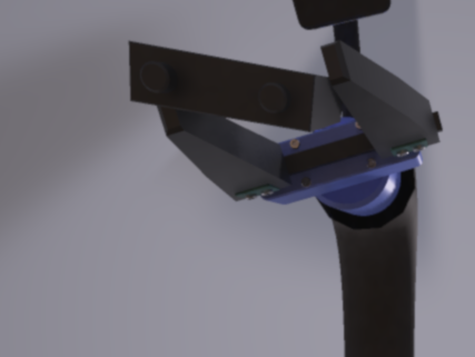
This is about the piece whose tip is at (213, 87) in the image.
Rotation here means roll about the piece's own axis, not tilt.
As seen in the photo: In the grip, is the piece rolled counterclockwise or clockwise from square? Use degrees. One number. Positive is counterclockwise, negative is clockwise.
-25

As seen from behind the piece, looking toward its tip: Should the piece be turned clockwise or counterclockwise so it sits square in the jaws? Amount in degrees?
25° clockwise

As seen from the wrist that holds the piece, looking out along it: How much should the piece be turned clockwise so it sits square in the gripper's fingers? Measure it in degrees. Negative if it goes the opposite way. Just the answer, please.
+25

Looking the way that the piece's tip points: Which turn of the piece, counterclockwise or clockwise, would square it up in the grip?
clockwise
